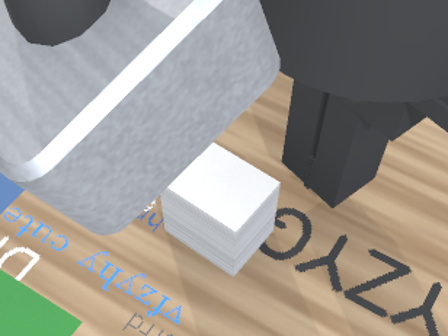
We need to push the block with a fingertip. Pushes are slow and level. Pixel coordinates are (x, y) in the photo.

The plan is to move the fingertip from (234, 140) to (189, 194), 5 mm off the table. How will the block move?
It slides, and turns counterclockwise by about 45° (seen from above).
